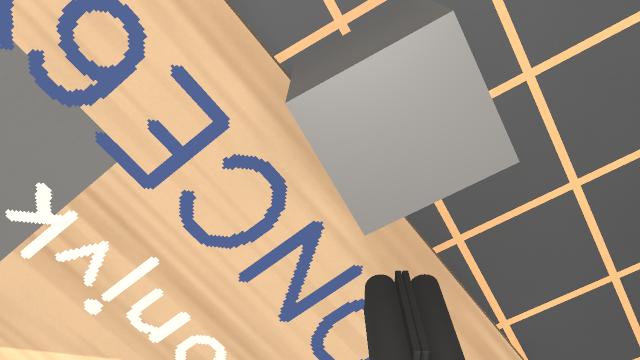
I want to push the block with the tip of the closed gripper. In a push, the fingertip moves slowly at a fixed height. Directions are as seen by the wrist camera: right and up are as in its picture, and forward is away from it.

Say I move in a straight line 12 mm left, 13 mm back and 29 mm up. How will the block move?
It slides, and turns clockwise by about 25° (seen from above).

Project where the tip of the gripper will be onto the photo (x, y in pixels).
(346, 161)

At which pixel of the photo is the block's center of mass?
(392, 105)
